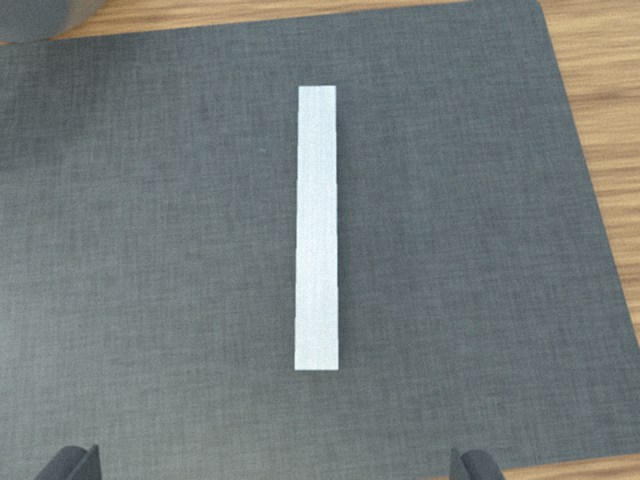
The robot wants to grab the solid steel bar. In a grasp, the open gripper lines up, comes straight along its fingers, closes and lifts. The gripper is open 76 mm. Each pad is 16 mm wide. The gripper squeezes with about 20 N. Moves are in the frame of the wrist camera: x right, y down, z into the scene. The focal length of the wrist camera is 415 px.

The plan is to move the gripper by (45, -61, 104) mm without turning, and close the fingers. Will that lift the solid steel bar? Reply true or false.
false

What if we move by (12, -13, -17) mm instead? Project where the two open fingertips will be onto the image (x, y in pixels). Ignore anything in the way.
(121, 456) and (544, 460)

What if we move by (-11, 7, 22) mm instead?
(105, 456) and (384, 459)
